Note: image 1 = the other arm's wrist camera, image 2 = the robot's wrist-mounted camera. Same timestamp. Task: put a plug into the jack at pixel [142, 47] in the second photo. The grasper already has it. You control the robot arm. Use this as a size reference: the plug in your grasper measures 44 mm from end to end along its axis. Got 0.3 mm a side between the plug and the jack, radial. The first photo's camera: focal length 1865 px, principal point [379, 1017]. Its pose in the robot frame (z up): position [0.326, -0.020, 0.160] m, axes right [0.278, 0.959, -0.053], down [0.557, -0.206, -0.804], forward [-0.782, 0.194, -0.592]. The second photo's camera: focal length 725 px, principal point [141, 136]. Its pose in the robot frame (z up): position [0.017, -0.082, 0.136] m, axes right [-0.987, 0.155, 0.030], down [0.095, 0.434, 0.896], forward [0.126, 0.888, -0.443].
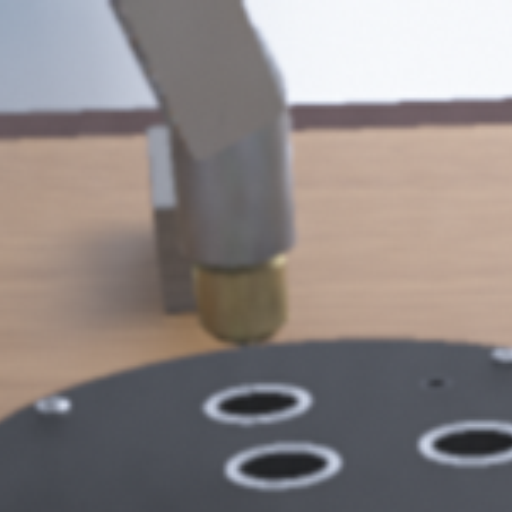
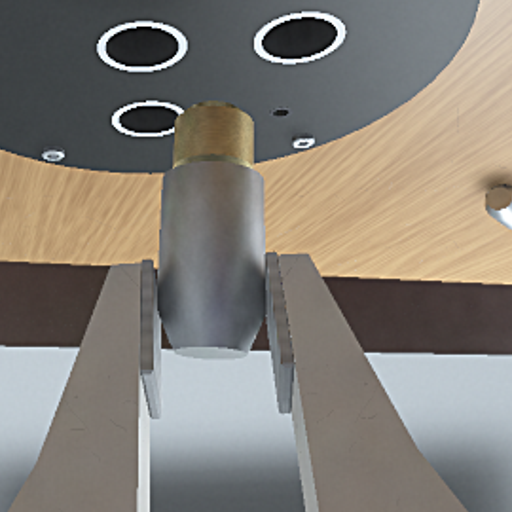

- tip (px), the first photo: [244, 333]
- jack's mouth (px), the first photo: [283, 465]
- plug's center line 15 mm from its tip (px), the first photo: [237, 238]
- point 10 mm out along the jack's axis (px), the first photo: [277, 404]
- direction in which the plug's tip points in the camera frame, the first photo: [0.03, 0.75, 0.66]
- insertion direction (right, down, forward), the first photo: [0.05, 0.80, 0.59]
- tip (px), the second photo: [213, 113]
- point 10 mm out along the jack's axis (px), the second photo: [143, 89]
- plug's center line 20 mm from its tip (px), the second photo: [212, 212]
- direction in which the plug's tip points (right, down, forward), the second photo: [0.06, -0.90, 0.43]
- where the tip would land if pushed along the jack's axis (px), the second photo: [207, 36]
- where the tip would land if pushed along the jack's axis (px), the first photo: [255, 440]
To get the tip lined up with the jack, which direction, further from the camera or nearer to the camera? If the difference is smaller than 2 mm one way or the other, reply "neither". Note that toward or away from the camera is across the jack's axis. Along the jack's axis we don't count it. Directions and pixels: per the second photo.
further
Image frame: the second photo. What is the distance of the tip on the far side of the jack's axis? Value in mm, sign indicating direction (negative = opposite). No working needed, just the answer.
-3
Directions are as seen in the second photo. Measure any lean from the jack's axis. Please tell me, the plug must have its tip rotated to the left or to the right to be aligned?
To the left.
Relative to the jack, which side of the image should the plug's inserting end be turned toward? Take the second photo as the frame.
Left
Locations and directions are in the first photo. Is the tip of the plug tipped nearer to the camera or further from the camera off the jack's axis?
further
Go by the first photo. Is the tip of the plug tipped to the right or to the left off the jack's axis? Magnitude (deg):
left, 0.8°
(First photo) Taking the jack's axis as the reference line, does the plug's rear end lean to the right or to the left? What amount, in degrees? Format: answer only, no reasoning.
right, 0.8°
